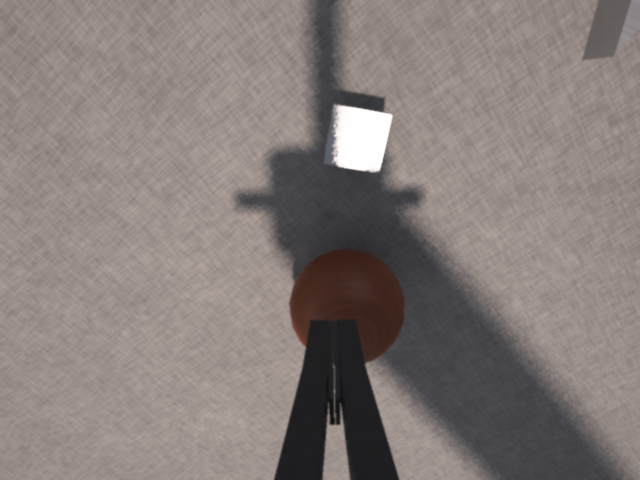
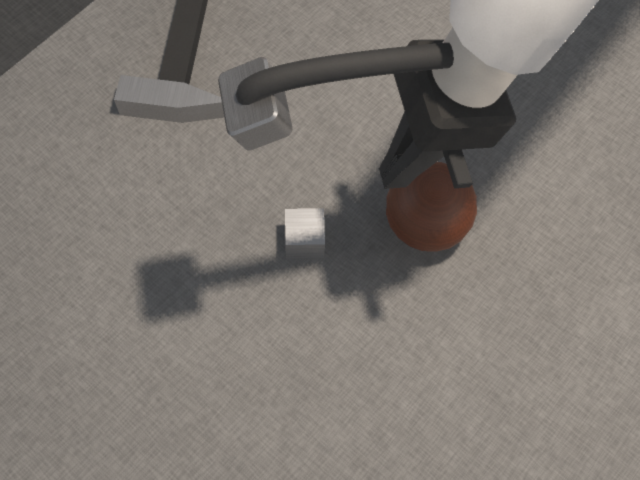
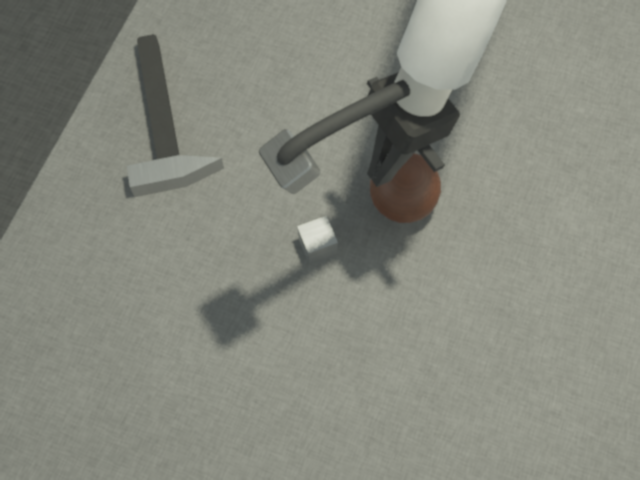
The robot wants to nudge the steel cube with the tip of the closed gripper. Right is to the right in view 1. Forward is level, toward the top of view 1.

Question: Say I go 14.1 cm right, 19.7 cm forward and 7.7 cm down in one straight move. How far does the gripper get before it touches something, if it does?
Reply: All the way
